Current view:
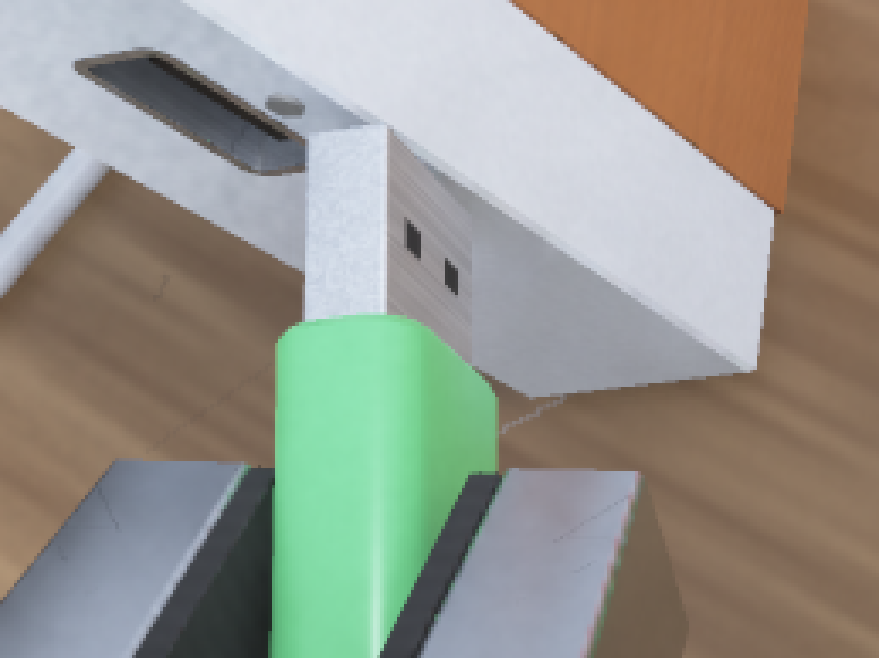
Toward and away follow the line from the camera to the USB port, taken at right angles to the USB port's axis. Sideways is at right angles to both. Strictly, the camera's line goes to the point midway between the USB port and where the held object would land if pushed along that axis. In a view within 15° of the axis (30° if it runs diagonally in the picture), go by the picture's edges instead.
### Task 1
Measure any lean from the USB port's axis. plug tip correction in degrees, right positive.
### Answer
8.0
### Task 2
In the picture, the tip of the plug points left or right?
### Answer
left
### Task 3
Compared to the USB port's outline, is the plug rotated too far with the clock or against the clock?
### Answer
with
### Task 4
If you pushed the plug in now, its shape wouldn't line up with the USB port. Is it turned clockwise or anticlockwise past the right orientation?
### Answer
It's turned clockwise past it.
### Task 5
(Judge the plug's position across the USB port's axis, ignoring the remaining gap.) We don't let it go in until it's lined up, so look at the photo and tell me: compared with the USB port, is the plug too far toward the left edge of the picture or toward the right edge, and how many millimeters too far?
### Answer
Toward the right edge, 9.8 mm
